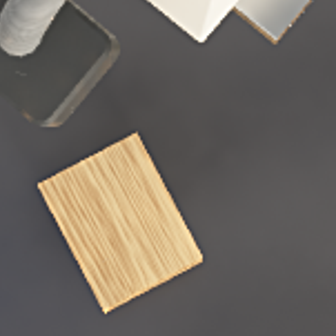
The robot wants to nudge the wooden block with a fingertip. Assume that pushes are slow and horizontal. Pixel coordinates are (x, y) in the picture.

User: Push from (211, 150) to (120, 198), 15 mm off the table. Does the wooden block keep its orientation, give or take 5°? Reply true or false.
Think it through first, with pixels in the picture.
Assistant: In the picture, it goes mostly left.
The center of mass is at (120, 223).
The push's line passes above the center of mass.
Pushing left, above the center of mass, turns it counterclockwise.
Answer: false
